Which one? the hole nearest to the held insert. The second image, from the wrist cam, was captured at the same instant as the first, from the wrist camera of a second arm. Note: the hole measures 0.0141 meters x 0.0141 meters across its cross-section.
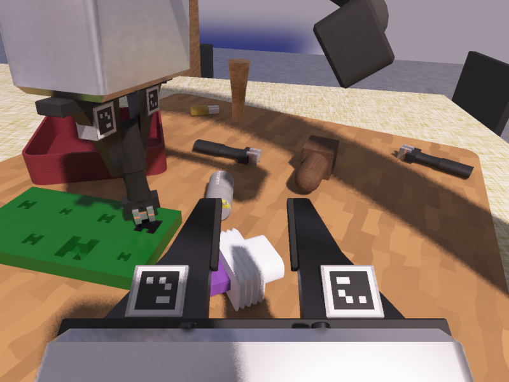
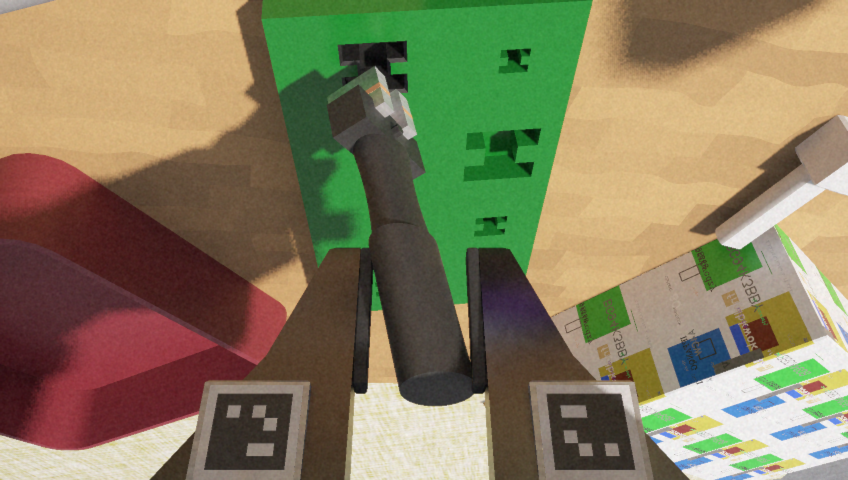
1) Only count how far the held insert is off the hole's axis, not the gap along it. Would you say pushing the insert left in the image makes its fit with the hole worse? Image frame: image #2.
Yes
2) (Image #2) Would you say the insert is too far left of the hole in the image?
Yes
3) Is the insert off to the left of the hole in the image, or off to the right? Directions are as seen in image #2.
It's off to the left.
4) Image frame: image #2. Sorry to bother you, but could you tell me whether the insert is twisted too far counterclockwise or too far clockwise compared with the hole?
Counterclockwise
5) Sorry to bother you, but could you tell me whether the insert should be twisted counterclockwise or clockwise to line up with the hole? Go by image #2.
Clockwise
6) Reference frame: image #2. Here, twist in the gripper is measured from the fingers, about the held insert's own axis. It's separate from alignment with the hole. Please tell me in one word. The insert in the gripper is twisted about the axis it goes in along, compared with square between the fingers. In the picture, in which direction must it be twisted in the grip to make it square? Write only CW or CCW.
CW
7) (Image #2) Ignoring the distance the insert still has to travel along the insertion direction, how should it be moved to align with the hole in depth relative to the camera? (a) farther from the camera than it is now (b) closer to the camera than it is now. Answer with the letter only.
b
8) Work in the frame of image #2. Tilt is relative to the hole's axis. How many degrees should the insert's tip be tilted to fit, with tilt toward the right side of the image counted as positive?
7°
